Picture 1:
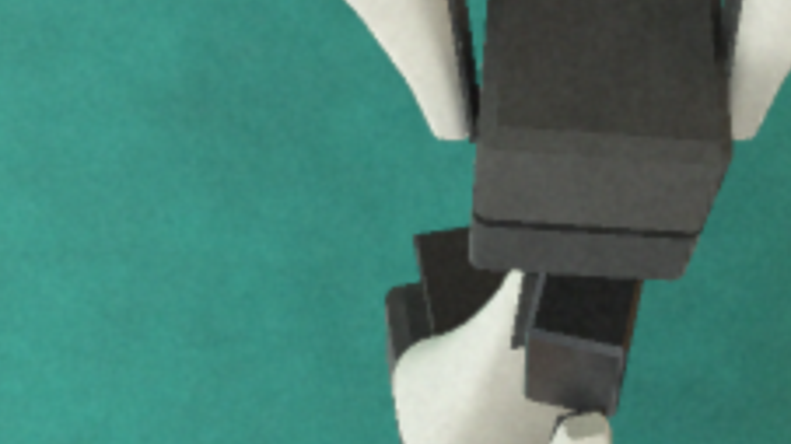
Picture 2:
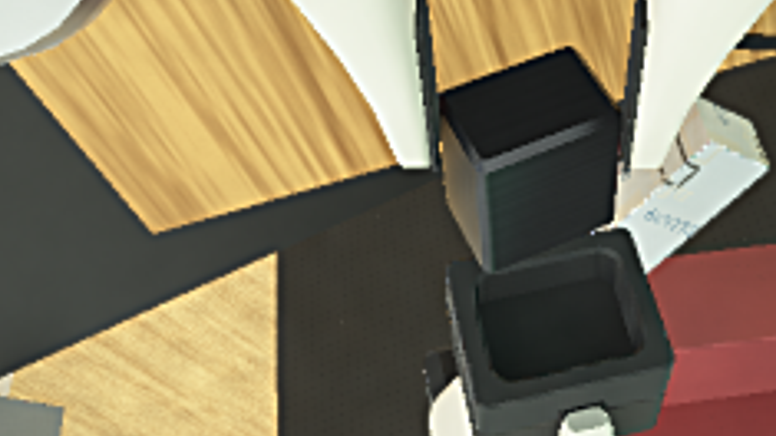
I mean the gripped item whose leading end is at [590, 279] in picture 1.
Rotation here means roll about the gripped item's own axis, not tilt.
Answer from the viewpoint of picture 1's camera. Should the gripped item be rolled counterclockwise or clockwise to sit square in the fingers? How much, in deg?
counterclockwise, 26°
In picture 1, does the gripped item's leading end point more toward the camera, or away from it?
toward
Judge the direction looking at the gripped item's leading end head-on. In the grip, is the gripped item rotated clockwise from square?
yes
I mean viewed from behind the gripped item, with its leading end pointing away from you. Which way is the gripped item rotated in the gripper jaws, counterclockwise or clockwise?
counterclockwise
